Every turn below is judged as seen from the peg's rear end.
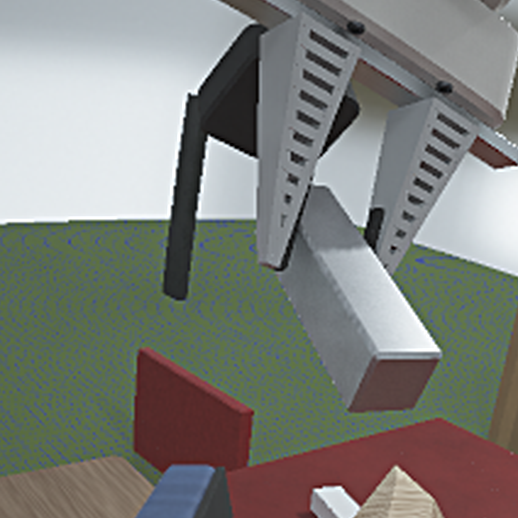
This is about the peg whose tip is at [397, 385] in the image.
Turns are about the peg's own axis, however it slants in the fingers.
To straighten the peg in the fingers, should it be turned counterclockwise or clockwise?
Counterclockwise
